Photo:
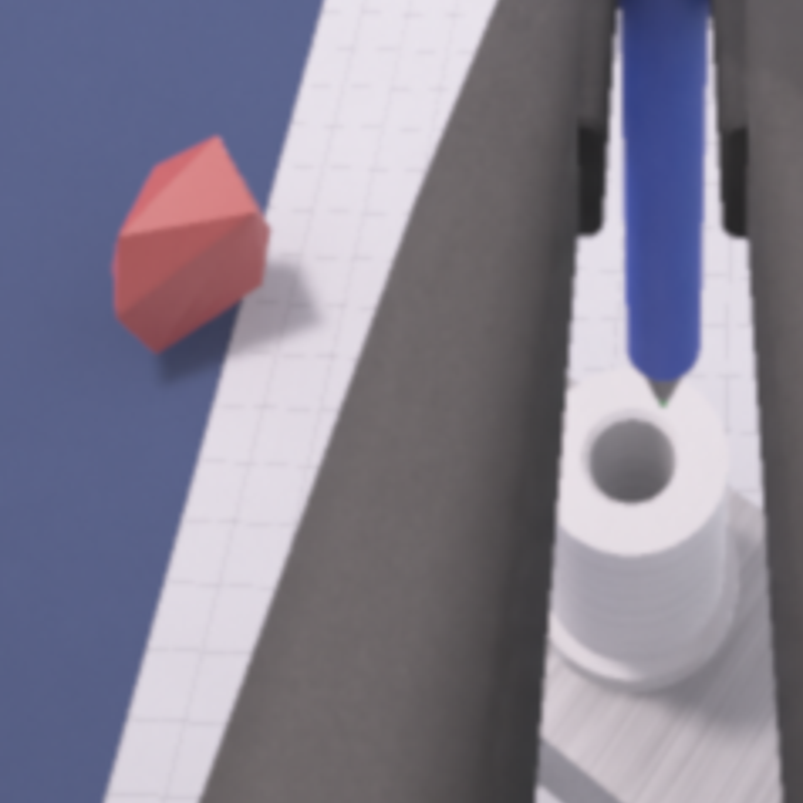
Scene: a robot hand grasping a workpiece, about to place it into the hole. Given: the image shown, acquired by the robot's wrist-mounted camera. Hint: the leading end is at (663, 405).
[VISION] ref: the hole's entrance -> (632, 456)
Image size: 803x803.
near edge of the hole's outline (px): (632, 500)
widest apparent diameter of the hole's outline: 88 px
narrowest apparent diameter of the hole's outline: 85 px
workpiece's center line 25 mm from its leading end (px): (663, 278)
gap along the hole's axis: 20 mm
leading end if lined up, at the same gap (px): (630, 368)
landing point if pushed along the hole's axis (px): (663, 493)
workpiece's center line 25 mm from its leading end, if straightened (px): (663, 278)
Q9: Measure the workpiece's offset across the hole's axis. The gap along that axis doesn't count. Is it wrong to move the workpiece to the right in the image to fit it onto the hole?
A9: Yes
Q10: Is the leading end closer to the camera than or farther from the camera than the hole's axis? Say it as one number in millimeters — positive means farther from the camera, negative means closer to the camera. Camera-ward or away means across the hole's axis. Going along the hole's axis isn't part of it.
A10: -5
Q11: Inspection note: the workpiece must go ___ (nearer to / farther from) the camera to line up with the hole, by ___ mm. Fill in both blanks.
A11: Farther from, 5 mm
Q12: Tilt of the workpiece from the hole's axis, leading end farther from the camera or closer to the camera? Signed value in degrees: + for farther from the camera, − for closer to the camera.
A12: 0
